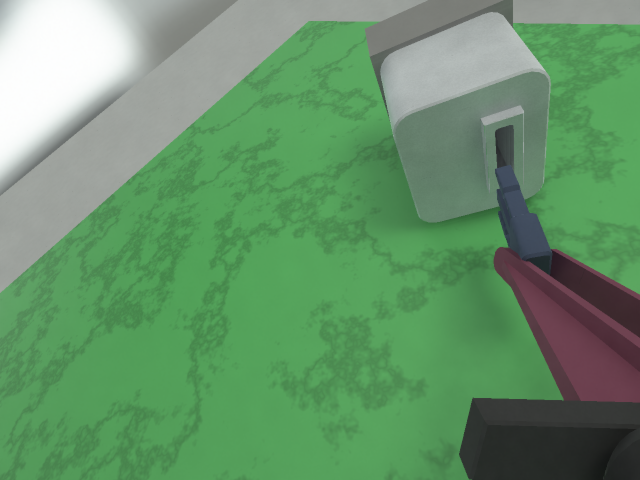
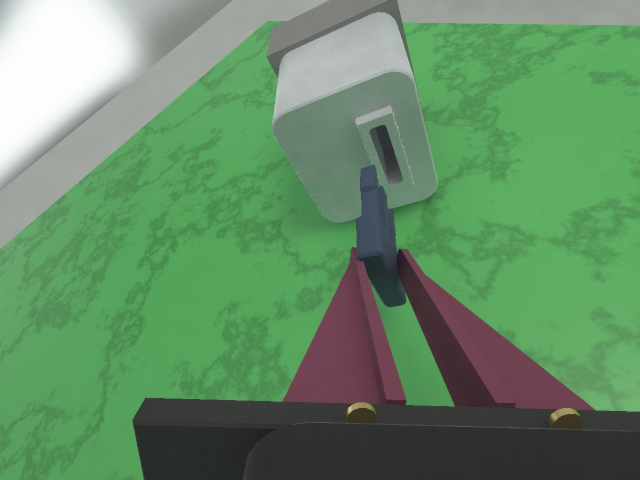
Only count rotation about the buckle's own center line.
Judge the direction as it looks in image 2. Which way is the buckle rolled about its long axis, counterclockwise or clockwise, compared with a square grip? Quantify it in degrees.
Counterclockwise, 25°
